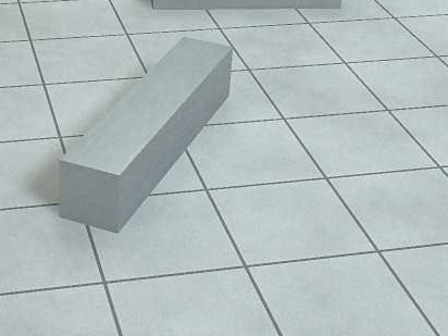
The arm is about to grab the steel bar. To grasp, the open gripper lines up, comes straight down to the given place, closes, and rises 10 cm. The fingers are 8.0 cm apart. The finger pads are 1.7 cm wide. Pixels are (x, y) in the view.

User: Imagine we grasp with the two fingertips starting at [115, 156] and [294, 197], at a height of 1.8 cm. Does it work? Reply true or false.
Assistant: false
